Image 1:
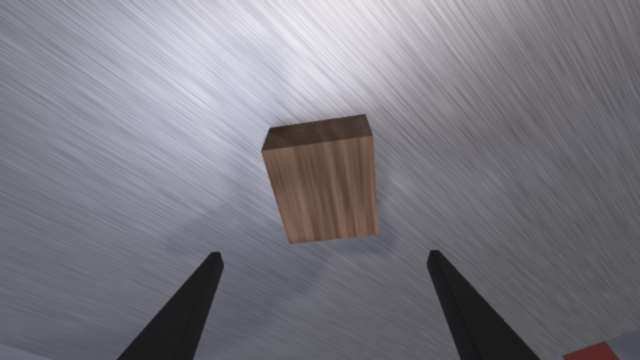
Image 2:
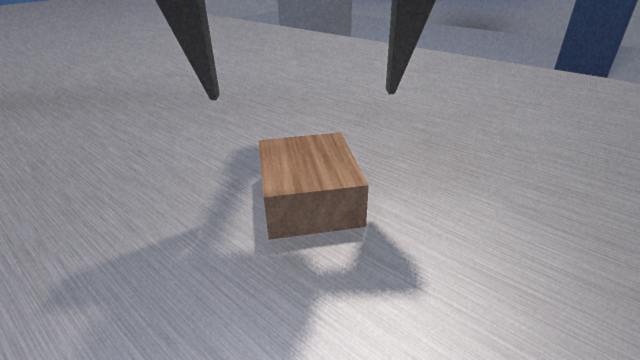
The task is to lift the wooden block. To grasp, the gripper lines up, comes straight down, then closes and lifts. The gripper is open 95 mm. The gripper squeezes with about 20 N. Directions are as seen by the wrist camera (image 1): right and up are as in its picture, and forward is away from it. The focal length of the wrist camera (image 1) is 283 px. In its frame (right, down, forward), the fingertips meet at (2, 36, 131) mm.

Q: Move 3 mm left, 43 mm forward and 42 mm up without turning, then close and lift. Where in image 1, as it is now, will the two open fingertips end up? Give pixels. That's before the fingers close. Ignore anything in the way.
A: (241, 171) and (396, 169)

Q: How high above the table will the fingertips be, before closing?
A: 14 mm

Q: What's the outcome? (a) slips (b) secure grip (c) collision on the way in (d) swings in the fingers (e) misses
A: b

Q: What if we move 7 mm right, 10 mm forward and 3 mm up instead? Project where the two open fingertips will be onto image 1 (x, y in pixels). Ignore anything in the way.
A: (243, 246) and (434, 244)

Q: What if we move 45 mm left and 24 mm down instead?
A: (125, 310) and (330, 309)
